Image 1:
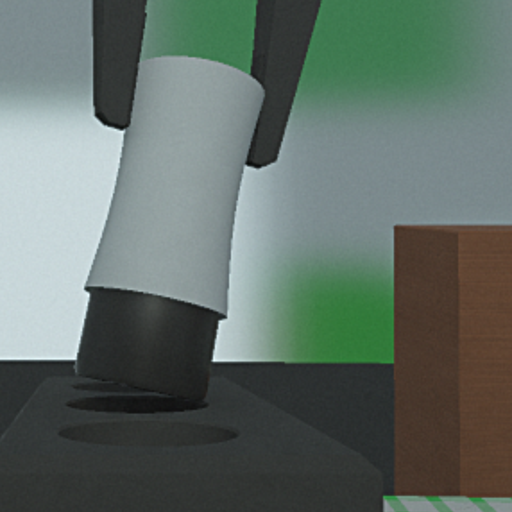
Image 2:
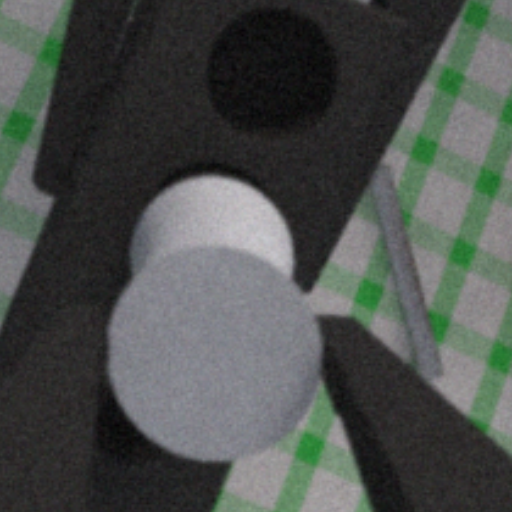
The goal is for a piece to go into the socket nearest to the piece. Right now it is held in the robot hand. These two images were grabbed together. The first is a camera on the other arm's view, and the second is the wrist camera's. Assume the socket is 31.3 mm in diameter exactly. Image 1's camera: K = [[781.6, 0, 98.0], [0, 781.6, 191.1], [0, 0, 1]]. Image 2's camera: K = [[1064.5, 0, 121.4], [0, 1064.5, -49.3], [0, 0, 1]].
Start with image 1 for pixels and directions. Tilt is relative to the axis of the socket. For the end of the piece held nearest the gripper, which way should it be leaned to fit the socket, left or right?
left

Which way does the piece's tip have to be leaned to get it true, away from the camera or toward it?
Away

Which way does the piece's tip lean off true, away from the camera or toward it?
Toward

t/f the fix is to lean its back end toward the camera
true
